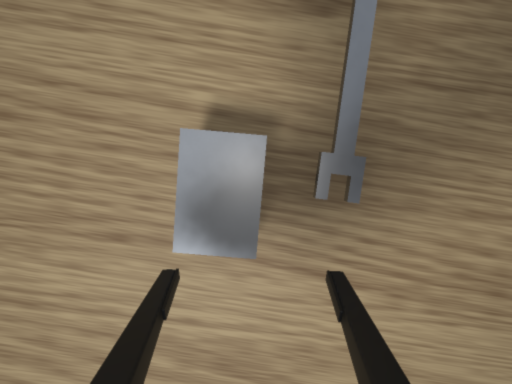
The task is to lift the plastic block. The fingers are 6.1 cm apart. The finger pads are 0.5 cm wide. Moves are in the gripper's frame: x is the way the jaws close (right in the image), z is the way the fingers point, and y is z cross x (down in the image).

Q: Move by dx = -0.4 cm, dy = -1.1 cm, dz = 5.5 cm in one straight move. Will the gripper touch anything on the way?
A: Yes.

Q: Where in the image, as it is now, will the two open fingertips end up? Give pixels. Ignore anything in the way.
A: [192, 193] and [299, 194]

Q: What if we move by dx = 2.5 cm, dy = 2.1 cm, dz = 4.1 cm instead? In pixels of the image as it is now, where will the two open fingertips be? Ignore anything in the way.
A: [243, 255] and [350, 256]
